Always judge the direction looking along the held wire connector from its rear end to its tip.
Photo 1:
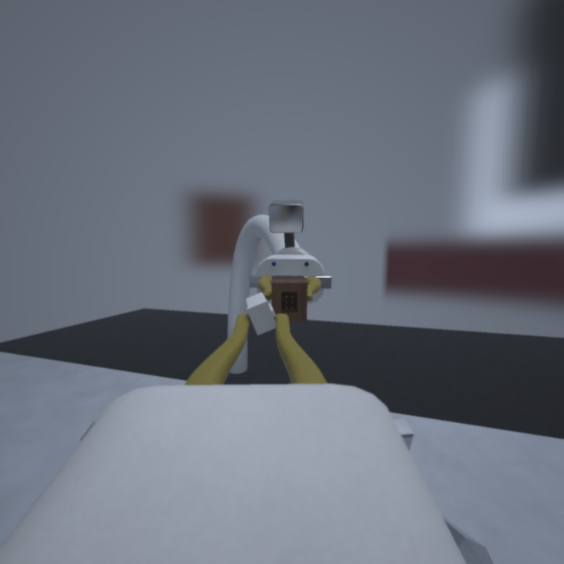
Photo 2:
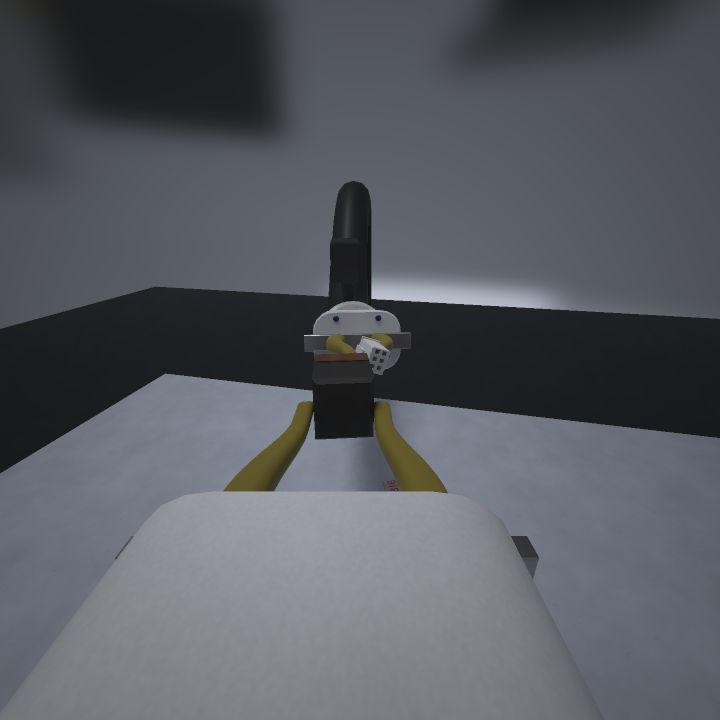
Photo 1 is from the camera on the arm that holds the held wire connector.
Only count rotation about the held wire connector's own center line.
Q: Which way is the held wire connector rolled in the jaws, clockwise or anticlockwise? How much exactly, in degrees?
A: Anticlockwise, 20°
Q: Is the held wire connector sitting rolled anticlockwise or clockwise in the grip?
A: Anticlockwise
